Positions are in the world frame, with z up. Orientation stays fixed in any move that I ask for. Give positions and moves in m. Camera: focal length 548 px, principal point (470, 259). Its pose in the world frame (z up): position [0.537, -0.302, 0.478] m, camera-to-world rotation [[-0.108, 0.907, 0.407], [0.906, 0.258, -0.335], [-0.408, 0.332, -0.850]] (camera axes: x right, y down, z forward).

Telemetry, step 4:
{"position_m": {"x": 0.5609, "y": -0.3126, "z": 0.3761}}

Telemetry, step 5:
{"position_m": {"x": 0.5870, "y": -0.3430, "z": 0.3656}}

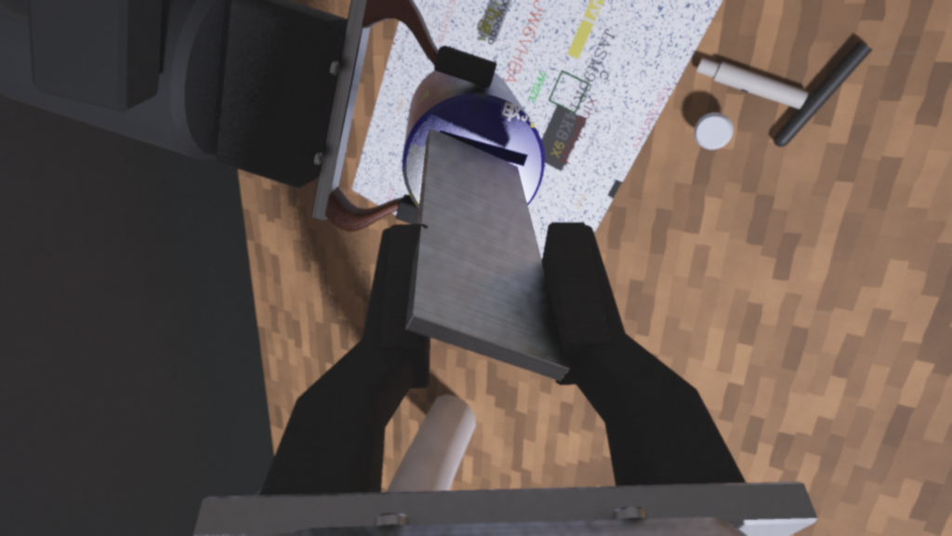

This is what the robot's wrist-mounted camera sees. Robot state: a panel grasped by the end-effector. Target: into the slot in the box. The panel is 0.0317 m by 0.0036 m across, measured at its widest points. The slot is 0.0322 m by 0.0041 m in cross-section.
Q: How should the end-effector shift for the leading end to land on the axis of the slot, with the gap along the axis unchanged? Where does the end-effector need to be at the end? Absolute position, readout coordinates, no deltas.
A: {"x": 0.5891, "y": -0.3390, "z": 0.3633}
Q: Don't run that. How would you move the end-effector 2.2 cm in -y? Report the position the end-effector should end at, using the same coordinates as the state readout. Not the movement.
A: {"x": 0.5870, "y": -0.3650, "z": 0.3656}
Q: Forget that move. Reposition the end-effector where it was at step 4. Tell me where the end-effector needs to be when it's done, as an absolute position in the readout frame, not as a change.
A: {"x": 0.5609, "y": -0.3126, "z": 0.3761}
